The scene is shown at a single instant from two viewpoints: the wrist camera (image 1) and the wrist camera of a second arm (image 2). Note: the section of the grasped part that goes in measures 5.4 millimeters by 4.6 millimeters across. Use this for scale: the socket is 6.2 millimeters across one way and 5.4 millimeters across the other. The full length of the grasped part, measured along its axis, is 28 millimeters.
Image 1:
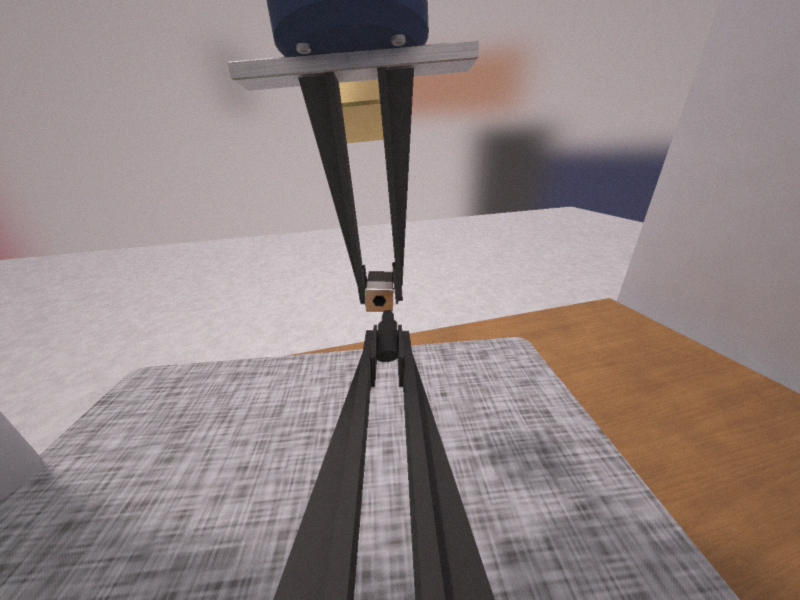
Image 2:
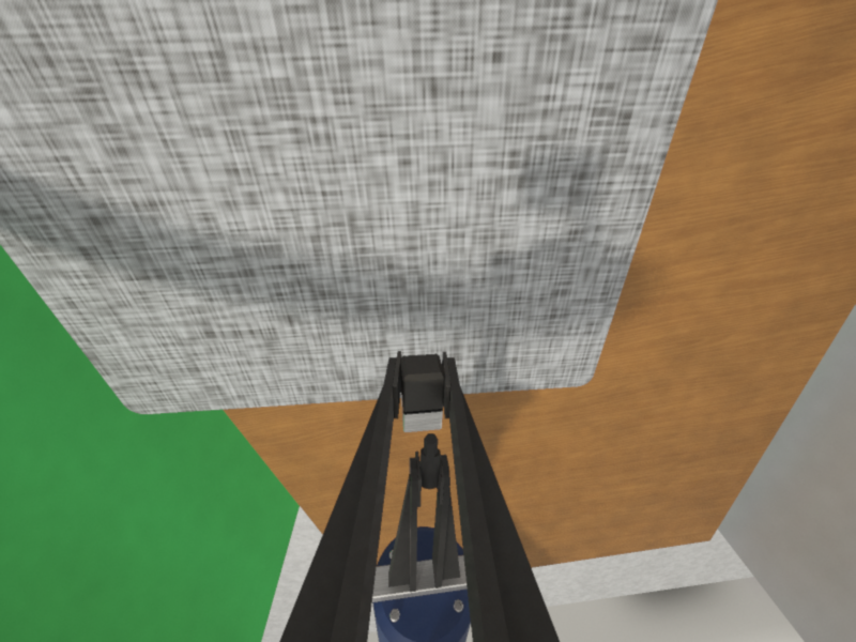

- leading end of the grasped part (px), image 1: [387, 314]
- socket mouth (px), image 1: [379, 301]
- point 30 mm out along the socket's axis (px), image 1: [376, 338]
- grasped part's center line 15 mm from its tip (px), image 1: [387, 334]
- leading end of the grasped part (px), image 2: [431, 438]
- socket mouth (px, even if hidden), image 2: [420, 417]
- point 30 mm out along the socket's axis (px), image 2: [419, 470]
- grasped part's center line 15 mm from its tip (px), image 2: [429, 463]
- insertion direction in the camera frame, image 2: [0.03, -0.87, -0.49]
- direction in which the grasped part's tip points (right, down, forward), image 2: [0.03, -0.87, -0.49]
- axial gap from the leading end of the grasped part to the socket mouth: 12 mm
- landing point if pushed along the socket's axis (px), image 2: [432, 415]
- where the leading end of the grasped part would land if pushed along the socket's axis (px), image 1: [388, 301]
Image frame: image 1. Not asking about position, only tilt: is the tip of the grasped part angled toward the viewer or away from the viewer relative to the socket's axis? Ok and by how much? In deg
0°
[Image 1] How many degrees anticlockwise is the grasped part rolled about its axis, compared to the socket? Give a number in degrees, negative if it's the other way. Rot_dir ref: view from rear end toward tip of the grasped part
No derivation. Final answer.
12
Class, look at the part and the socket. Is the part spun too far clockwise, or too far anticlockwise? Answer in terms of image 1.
anticlockwise
